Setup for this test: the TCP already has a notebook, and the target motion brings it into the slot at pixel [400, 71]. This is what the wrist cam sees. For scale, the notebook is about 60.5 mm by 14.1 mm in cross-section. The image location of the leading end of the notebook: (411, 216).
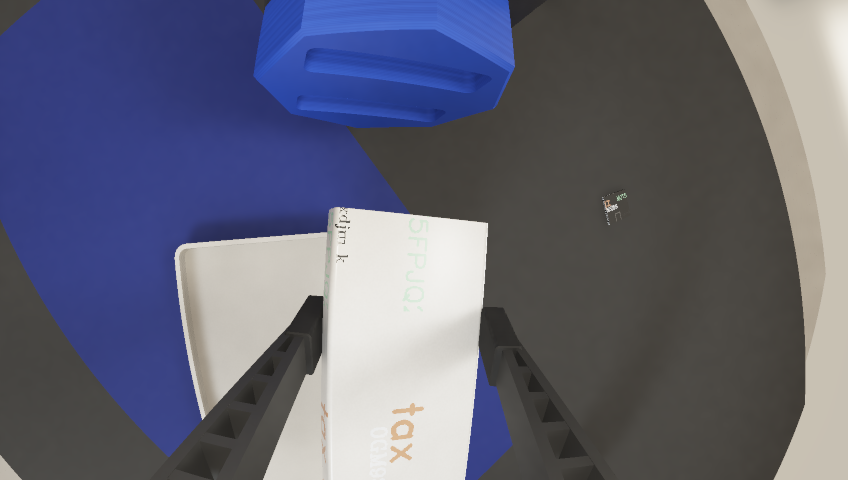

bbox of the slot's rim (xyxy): [302, 46, 495, 94]
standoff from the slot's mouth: 47.3 mm
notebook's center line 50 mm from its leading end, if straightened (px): (411, 348)
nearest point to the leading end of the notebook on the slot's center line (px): (398, 209)
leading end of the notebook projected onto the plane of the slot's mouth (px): (412, 97)
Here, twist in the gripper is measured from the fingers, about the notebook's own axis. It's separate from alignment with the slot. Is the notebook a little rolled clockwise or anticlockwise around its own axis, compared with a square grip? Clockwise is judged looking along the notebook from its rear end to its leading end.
clockwise
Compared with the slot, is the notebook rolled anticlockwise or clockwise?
clockwise
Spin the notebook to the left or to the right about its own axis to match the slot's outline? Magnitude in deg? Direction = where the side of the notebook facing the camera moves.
left, 3°
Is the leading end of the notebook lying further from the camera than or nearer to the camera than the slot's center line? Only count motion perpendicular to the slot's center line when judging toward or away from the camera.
further
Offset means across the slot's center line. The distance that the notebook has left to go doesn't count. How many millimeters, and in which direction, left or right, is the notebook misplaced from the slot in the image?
4.4 mm, right
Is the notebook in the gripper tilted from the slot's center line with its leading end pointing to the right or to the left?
right
